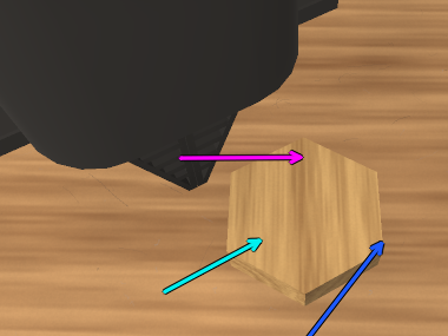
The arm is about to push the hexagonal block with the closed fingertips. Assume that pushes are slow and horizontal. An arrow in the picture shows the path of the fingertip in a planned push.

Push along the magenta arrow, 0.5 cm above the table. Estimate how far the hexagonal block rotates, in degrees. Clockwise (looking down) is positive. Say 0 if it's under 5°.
15

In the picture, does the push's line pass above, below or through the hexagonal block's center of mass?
Above it

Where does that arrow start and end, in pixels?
From [180, 158] to [300, 157]
